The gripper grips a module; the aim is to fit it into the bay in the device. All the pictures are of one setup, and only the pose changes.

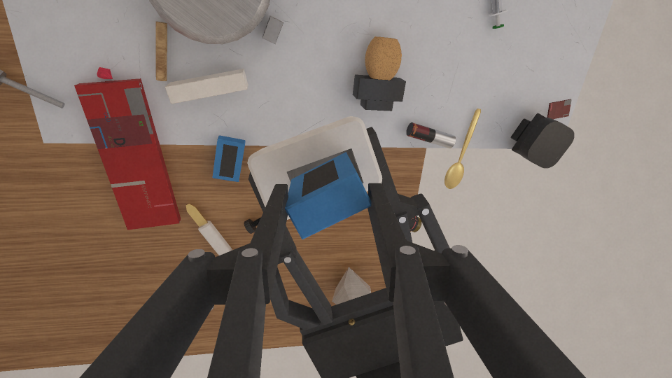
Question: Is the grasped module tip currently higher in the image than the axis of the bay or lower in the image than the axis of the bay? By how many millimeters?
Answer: 0 mm
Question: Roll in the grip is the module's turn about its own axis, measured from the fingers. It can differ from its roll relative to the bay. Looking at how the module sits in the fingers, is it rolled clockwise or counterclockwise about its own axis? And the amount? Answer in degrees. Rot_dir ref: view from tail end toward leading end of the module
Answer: 26° counterclockwise
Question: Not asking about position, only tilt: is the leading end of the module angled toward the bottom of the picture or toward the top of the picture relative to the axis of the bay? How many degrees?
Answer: 3° up
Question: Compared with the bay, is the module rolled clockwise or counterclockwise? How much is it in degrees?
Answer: 7° counterclockwise

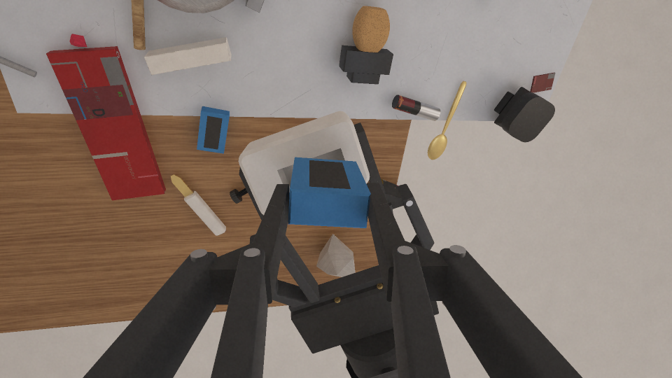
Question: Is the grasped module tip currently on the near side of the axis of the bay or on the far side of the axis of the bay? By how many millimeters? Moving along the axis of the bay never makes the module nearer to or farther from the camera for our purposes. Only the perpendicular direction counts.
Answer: 4 mm to the near side
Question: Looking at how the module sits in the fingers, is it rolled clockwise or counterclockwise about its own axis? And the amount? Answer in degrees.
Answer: 5° clockwise
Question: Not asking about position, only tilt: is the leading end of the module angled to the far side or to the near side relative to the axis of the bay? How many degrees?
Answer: 0°
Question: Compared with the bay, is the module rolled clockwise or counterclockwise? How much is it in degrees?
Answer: 24° clockwise

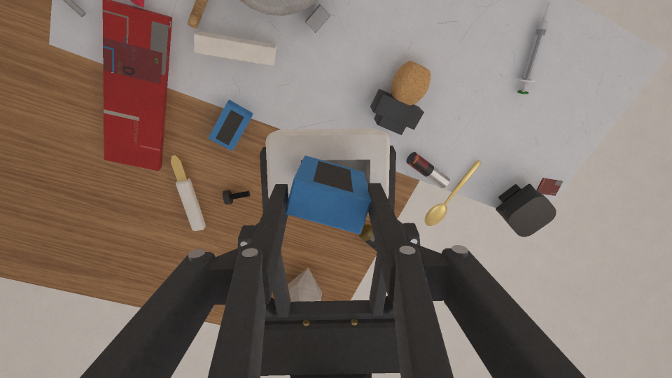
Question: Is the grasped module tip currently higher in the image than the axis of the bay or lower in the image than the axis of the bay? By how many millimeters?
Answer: 1 mm higher
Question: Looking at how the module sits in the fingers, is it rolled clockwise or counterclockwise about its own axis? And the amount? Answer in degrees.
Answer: 17° clockwise
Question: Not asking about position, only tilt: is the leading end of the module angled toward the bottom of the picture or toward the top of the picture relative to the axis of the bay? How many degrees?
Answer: 4° up
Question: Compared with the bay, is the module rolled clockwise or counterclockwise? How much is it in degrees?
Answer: 17° clockwise

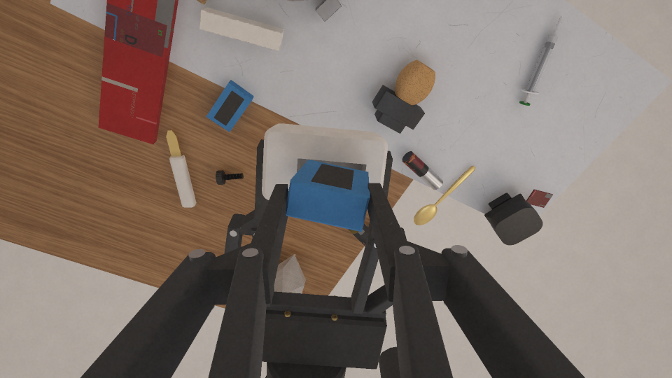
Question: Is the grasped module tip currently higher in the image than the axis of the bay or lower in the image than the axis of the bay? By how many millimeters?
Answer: 1 mm higher
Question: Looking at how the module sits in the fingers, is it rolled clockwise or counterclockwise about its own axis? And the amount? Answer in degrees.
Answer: 12° clockwise
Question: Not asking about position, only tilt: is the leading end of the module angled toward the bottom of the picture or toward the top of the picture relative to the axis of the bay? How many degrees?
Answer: 1° down
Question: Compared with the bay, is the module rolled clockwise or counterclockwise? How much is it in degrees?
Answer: 6° clockwise

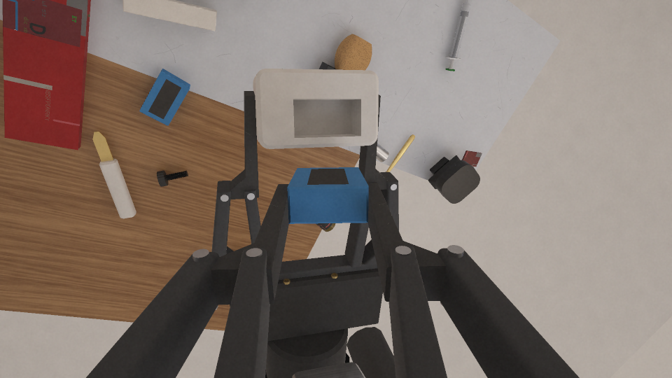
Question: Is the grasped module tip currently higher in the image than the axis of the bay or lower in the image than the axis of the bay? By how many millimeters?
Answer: 33 mm lower
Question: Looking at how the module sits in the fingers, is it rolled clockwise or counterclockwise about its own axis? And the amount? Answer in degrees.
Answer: 0°
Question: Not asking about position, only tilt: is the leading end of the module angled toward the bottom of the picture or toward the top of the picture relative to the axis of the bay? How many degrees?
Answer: 0°
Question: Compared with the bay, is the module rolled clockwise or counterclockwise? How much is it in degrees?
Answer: 0°

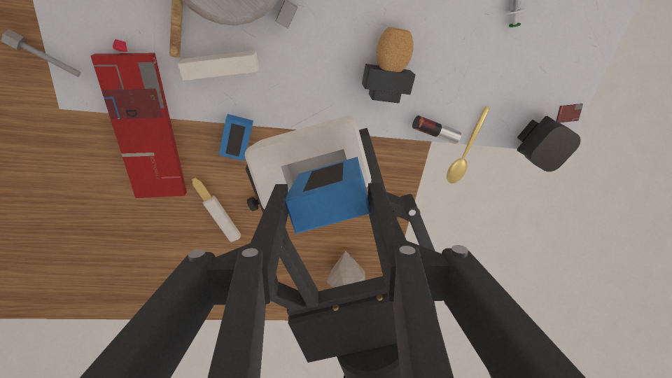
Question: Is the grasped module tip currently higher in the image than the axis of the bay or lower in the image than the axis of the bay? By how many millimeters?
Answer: 1 mm higher
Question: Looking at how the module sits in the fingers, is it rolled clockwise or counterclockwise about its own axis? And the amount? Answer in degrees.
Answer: 16° counterclockwise
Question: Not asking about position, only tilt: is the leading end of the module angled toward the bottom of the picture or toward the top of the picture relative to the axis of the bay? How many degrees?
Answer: 1° down
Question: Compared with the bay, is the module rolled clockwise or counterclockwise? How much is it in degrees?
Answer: 1° counterclockwise

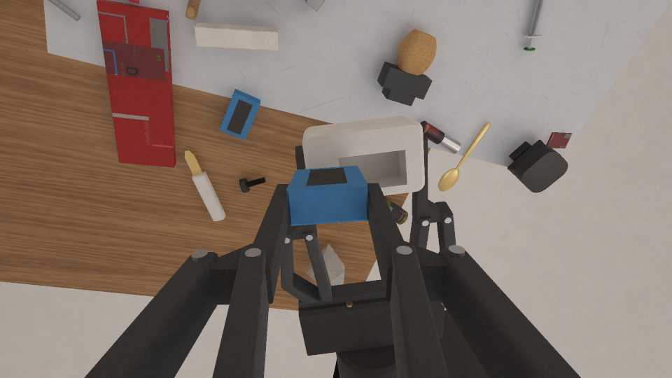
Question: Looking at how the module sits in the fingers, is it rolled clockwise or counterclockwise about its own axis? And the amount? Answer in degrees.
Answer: 3° counterclockwise
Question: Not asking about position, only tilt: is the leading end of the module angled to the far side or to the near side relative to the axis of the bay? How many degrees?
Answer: 5° to the far side
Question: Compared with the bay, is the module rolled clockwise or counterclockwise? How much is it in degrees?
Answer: 3° clockwise

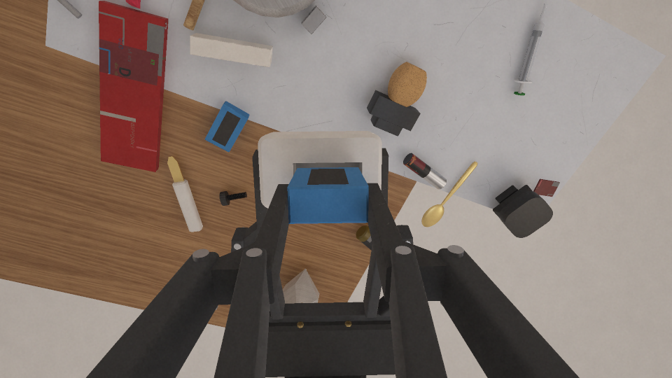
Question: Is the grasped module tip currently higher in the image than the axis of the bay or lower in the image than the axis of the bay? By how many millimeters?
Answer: 0 mm
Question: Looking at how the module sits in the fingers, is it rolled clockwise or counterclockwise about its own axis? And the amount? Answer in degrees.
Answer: 0°
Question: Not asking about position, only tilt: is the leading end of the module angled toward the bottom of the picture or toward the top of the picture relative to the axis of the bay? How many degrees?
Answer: 0°
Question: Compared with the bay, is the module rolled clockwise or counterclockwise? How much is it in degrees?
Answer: 0°
